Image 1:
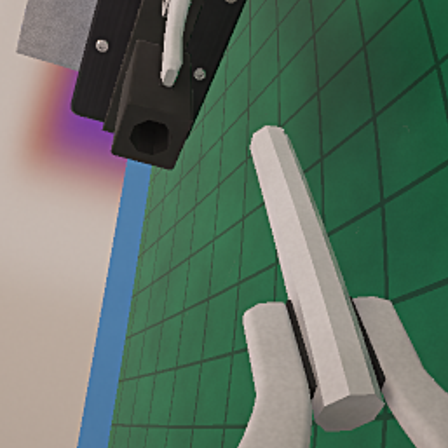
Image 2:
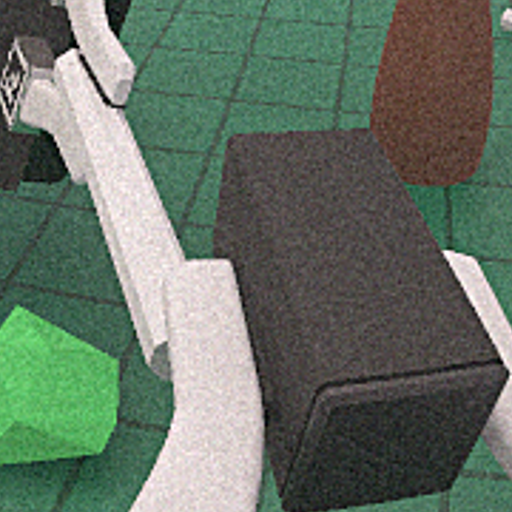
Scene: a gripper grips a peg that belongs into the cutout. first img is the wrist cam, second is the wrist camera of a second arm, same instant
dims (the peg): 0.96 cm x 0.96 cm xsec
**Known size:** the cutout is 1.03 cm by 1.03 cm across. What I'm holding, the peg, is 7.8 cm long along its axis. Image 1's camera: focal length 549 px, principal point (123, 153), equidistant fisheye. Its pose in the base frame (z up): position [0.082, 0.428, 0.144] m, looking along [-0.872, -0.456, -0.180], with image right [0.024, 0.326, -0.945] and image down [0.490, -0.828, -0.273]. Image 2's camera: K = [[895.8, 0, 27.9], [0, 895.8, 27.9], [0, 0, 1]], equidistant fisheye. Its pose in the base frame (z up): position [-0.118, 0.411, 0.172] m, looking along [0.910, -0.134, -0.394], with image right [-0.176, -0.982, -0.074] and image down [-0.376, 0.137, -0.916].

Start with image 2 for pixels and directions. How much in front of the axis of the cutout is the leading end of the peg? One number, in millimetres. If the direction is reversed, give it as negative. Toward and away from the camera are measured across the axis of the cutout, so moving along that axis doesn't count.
-23.9

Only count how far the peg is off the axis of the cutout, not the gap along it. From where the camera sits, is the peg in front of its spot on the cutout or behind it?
behind

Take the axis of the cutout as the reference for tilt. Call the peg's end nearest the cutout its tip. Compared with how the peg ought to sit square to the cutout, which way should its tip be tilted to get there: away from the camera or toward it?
Toward it

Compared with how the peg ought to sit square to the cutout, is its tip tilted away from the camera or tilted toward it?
Away from the camera

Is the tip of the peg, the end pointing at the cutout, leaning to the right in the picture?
Yes

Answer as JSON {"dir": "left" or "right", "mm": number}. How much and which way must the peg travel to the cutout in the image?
{"dir": "right", "mm": 18.4}

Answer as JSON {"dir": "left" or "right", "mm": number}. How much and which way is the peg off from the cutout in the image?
{"dir": "left", "mm": 18.4}
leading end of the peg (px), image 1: (269, 143)
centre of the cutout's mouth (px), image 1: (150, 137)
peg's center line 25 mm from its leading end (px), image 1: (288, 200)
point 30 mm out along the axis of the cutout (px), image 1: (143, 219)
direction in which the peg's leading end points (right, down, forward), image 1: [0.06, -0.50, 0.86]
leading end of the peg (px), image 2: (185, 355)
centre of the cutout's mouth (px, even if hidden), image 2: (290, 191)
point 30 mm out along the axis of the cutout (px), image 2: (234, 64)
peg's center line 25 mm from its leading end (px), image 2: (141, 238)
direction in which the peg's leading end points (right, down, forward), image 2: [0.14, 0.45, -0.88]
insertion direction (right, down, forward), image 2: [0.02, 0.45, -0.89]
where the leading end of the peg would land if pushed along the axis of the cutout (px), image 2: (186, 364)
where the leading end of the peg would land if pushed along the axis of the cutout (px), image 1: (269, 139)

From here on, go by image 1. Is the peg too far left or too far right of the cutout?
right

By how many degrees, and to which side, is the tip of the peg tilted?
3° to the left

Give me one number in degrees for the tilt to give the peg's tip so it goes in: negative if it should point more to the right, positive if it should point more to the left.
-3°

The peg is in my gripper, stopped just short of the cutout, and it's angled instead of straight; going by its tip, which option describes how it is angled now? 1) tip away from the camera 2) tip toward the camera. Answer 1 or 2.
1

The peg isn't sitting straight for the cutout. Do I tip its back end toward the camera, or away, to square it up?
Away
